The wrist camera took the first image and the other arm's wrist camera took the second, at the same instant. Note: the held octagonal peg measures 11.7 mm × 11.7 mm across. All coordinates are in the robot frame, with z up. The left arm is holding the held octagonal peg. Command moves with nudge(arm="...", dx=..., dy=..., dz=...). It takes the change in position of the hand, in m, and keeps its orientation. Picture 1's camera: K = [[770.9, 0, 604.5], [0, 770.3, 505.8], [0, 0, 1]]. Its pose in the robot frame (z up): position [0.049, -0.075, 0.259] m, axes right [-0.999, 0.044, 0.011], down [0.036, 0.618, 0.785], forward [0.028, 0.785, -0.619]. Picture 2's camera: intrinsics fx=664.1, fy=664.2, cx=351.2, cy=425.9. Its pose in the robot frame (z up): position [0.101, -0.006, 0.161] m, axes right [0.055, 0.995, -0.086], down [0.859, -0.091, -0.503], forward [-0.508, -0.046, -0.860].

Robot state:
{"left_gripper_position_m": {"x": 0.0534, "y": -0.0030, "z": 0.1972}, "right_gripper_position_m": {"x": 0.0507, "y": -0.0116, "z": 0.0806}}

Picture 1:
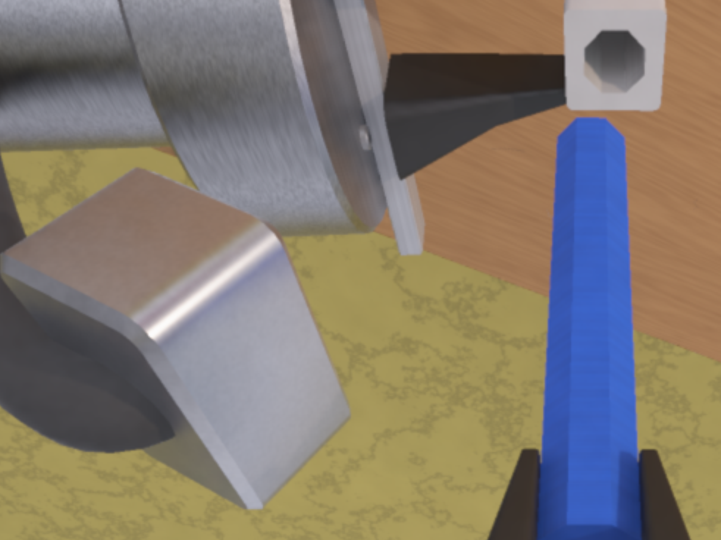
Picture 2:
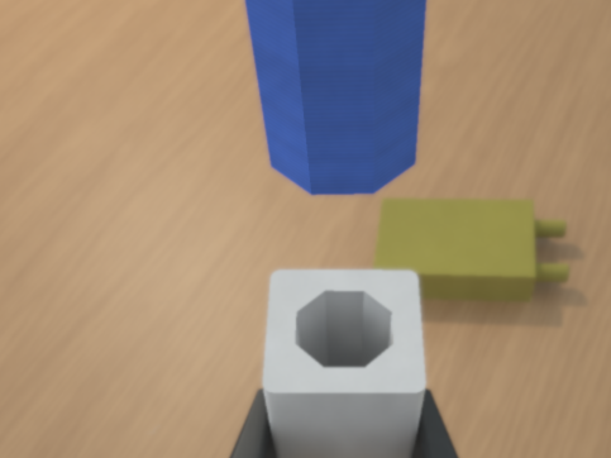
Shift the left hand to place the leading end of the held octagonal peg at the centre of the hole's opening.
nudge(arm="left", dx=-0.0047, dy=-0.0025, dz=-0.0293)
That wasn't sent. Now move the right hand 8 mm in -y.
nudge(arm="right", dx=0.0000, dy=-0.0080, dz=0.0000)
